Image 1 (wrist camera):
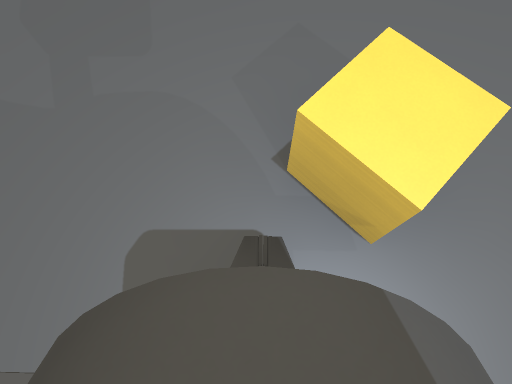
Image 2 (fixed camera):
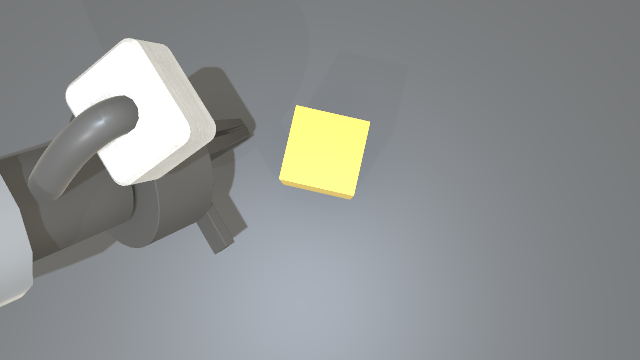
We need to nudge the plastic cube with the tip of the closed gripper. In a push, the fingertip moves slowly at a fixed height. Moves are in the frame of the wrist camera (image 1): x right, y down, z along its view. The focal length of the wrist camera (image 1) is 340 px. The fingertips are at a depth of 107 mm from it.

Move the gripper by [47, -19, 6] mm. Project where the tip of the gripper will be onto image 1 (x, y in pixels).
[403, 183]

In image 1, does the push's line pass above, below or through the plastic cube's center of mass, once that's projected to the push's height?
Below it

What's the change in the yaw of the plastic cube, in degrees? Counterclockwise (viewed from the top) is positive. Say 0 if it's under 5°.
39
